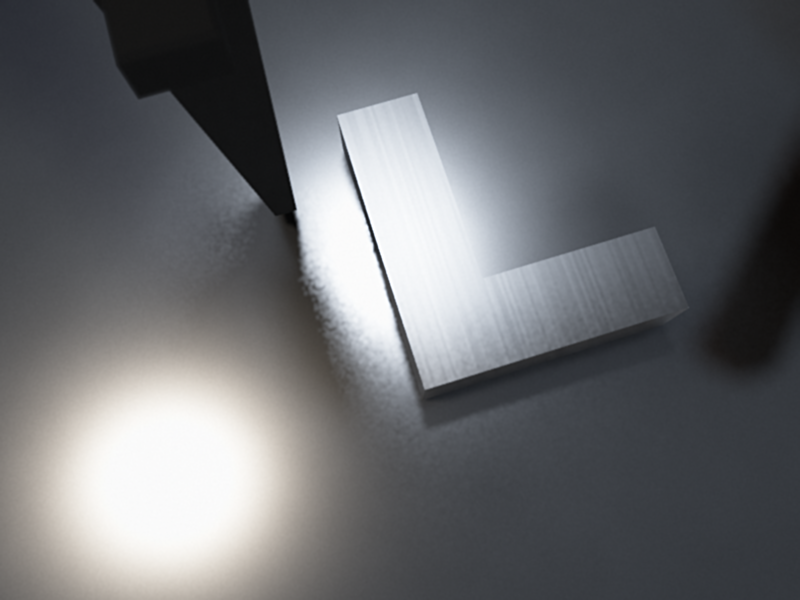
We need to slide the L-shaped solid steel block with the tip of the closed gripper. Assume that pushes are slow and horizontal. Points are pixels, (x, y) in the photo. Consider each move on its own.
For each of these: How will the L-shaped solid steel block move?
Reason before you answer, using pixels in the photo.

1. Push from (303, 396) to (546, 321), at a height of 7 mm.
Center of mass: (478, 267)
Looking along the push, its line passes 17 mm right of the center of mass.
Pushing on the right turns it counterclockwise.
Answer: It slides, and turns counterclockwise by about 40° (seen from above).

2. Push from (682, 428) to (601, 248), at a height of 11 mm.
Center of mass: (478, 267)
Looking along the push, its line passes 29 mm right of the center of mass.
Pushing on the right turns it counterclockwise.
Answer: It slides, and turns counterclockwise by about 25° (seen from above).
